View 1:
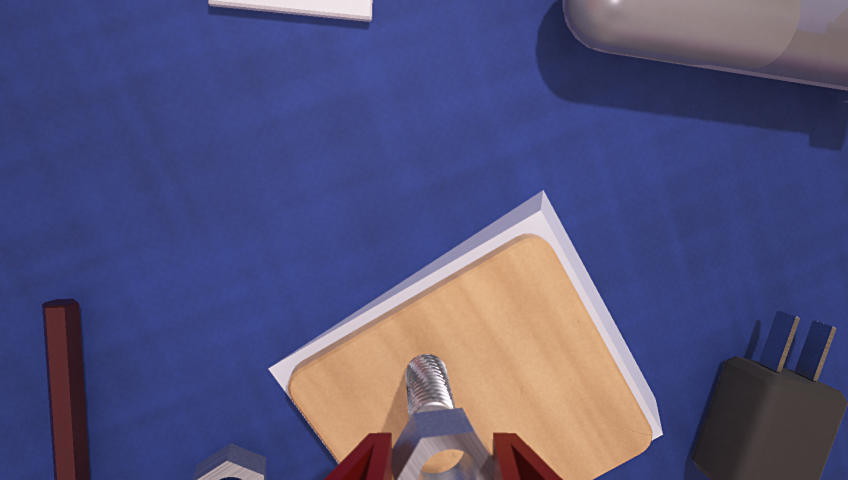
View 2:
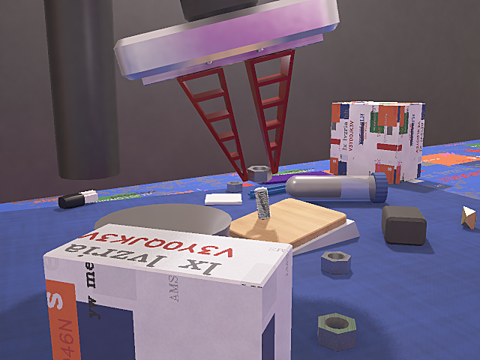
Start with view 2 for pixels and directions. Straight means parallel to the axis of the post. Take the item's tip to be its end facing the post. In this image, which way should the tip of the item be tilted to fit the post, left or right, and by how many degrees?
Right, 7 degrees
